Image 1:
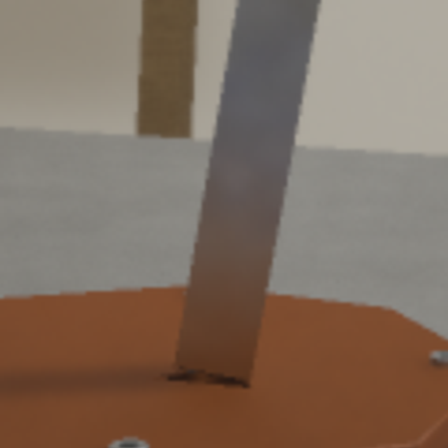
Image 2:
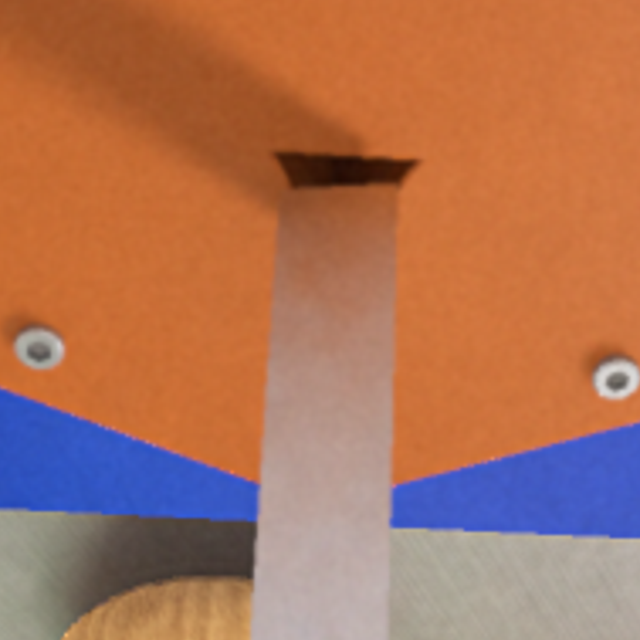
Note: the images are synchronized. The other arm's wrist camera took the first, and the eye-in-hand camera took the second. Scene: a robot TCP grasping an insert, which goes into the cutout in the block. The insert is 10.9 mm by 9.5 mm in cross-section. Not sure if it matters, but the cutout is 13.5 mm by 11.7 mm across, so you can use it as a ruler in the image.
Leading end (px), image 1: (215, 366)
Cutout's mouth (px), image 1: (212, 374)
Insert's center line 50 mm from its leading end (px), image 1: (276, 27)
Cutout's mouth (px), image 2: (342, 194)
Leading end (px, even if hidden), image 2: (341, 208)
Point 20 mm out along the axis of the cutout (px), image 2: (346, 324)
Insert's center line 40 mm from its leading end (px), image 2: (326, 563)
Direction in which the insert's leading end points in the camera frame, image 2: [0.04, -0.87, 0.48]
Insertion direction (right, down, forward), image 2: [-0.01, -0.75, 0.66]
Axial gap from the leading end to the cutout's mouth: 1.3 mm
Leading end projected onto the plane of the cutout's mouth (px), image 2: (341, 200)
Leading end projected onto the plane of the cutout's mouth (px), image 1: (215, 375)

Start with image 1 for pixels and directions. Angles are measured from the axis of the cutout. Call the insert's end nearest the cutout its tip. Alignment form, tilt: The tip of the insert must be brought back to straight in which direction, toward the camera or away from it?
The tip must be brought back 11° toward the camera.

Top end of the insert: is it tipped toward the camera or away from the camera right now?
toward

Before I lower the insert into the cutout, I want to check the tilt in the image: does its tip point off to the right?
No

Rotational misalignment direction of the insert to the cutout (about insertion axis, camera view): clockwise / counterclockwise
counterclockwise

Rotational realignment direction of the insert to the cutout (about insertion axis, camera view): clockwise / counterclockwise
clockwise

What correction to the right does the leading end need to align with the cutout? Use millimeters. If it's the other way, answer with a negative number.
-0.4
